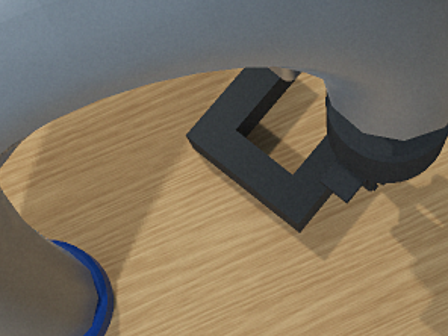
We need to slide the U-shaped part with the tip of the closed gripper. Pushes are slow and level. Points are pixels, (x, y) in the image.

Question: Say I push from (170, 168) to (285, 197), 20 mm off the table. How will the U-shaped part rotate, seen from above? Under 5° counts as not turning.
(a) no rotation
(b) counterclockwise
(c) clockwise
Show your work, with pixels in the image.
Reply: In the image, it goes mostly right.
The center of mass is at (277, 145).
The push's line passes below the center of mass.
Pushing right, below the center of mass, turns it counterclockwise.
Answer: b
